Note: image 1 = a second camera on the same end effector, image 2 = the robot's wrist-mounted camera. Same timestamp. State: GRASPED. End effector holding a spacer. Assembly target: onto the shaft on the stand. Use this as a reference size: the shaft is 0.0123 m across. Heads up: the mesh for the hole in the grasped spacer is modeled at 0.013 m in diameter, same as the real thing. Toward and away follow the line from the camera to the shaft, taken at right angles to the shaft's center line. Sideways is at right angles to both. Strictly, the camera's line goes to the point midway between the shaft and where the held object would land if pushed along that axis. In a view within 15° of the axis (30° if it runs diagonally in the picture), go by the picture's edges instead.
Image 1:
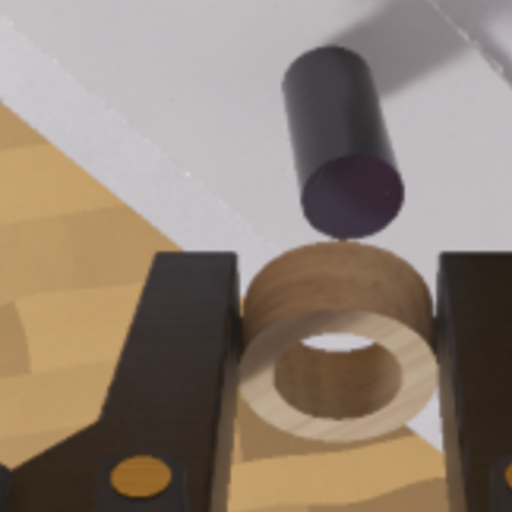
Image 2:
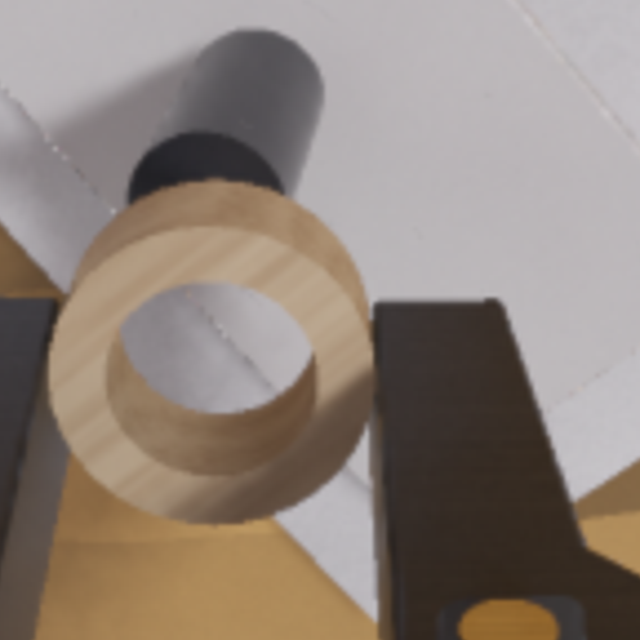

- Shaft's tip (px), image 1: (353, 198)
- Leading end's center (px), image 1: (338, 308)
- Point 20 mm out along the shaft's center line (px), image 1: (377, 306)
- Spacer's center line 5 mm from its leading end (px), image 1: (338, 342)
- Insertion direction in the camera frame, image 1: [-0.12, -0.56, 0.82]
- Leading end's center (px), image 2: (218, 323)
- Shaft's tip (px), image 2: (206, 207)
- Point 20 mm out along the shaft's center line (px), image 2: (155, 322)
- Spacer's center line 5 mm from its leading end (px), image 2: (214, 351)
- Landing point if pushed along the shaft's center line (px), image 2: (260, 209)
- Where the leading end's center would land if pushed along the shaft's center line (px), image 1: (317, 201)
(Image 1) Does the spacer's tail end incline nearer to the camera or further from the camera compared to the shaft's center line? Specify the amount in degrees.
Further, 4°
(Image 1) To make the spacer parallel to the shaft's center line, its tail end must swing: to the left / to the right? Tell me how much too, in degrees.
Right, 8°
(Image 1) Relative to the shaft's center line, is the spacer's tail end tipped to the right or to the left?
Left
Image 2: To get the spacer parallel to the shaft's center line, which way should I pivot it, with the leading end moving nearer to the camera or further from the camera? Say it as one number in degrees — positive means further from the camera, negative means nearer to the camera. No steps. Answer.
-7
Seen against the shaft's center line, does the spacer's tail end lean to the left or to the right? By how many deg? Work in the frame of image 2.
Right, 4°
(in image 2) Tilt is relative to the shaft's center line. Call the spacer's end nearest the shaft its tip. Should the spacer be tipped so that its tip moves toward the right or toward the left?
Its tip should move toward the right.
